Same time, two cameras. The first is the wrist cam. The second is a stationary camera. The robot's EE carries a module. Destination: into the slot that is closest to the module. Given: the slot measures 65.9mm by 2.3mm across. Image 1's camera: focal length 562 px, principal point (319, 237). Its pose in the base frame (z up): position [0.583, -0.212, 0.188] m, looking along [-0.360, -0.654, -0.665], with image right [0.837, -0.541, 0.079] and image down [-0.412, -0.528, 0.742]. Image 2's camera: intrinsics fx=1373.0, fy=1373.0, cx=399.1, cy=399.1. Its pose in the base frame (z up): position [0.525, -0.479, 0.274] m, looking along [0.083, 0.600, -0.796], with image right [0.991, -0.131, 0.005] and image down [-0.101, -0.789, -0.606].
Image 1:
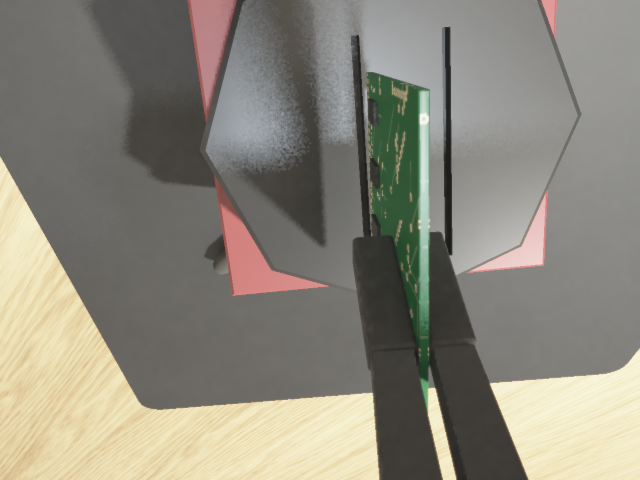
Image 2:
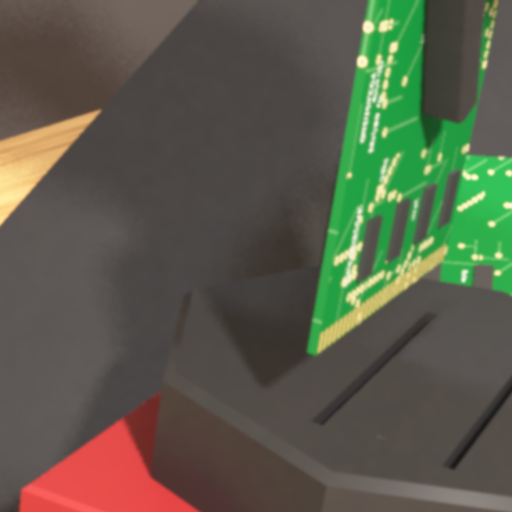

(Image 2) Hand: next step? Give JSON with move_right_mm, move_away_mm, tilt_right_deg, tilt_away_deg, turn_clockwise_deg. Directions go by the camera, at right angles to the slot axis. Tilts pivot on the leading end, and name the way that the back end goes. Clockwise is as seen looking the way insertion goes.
{"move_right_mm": 1.8, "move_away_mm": 8.3, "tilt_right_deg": 0, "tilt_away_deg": -1, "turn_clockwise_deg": -2}
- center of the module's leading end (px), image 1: (373, 199)
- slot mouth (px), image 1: (362, 157)
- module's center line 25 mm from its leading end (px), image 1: (387, 228)
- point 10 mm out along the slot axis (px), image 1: (366, 164)
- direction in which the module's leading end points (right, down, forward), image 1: [-0.04, -0.32, 0.95]
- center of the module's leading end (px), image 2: (383, 301)
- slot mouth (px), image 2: (380, 362)
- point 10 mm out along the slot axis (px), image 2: (390, 315)
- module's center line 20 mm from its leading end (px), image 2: (403, 199)
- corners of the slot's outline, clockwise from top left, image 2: (311, 420), (426, 312), (436, 315), (323, 424)
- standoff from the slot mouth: 15.7 mm
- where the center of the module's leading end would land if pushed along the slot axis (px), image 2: (368, 377)
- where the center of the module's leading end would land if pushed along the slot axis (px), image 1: (366, 185)
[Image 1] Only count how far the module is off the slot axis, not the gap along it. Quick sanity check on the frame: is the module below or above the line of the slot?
Below
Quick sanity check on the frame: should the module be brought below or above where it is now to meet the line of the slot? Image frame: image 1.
Above
